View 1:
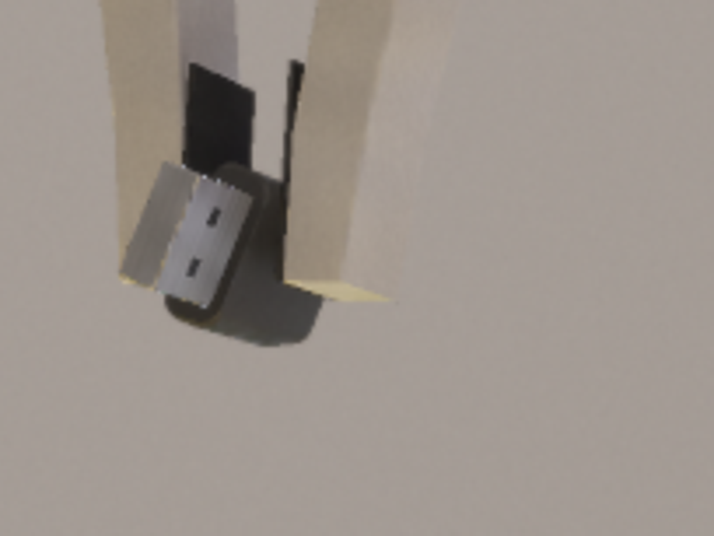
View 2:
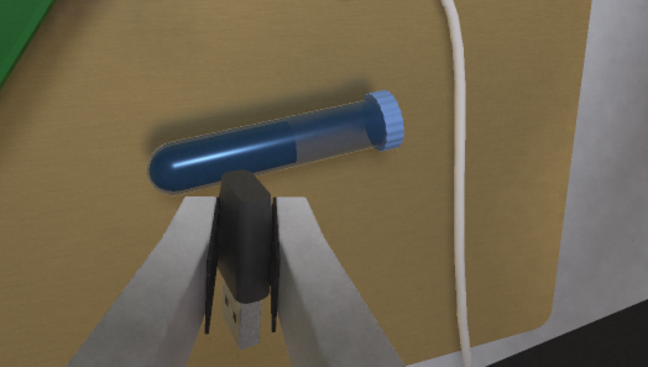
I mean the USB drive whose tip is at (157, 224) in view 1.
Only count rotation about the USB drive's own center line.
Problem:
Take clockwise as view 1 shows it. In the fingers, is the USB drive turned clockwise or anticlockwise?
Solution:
clockwise
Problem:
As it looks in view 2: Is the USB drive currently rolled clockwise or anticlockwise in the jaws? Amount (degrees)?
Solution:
20.8° anticlockwise
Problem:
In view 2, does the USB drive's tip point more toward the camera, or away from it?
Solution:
away
